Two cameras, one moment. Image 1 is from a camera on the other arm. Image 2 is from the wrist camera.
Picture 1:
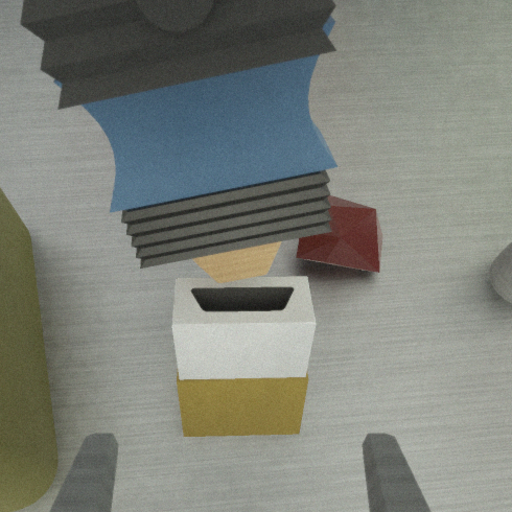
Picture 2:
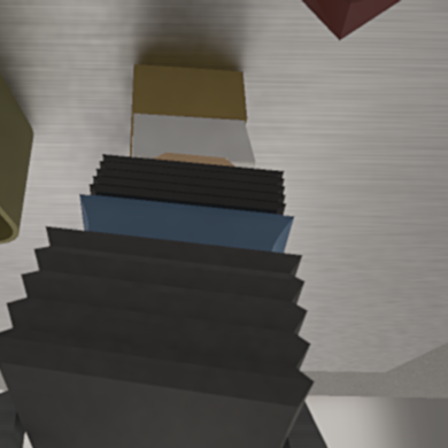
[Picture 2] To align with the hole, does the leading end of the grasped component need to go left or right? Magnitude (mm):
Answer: left, 2.1 mm

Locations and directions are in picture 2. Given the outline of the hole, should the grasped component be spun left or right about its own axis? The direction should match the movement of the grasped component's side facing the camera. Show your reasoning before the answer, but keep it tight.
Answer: Across its leading end, its midline runs from [164, 160] to [224, 166]
Matched to the hole, that would run from [164, 158] to [224, 168]
So it's rolled about 4° left
So: right

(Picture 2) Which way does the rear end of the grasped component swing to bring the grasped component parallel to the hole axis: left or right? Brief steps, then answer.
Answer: Leading end at [194, 163]
50 mm back along its center line: [175, 266]
If it were straight, that would be at [207, 273]
The difference has a component of 30.8 px left
At about 3.81 px/mm, that's 30.8 / 3.81 = 8.1 mm
Its rear end leans asin(8.1 / 50) = 9° that way, so its leading end points right
So: right

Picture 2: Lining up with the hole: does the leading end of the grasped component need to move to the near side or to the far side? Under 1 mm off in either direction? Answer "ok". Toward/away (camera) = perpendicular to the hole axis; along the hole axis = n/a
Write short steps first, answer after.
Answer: Picture 2: leading end at [194, 163], hole at [190, 183]
Picture 1: leading end at [241, 272], hole at [243, 299]
Let g be the gap along the axis, d the offset away from picture 2's camera, and s the offset to the right in picture 2
s ≈ 2.1 mm
In picture 2 it looks -6.4 mm out along the axis: 0.6 g + 0.8 d - 0.01 s = -6.4
In picture 1 it looks 8.4 mm out along the axis: 0.69 g - 0.69 d + 0.2 s = 8.4
Solving: g = 2.1 mm, d = -9.5 mm
So: far side

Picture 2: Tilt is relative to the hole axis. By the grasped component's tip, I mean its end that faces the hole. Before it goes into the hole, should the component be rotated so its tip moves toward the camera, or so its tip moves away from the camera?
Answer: It should be rotated so its tip moves toward the camera.

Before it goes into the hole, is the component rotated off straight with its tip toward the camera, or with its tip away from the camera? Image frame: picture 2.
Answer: It's rotated with its tip away from the camera.

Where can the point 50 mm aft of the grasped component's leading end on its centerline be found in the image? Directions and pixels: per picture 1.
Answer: [208, 119]

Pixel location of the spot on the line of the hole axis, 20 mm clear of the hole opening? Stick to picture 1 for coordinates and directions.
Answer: [244, 248]

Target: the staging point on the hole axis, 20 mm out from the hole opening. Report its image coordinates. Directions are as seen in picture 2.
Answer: [194, 221]

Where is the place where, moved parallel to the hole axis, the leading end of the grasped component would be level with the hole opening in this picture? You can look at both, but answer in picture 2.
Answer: [194, 160]

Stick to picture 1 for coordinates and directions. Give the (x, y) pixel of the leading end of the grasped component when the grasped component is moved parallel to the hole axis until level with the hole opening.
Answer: [241, 277]
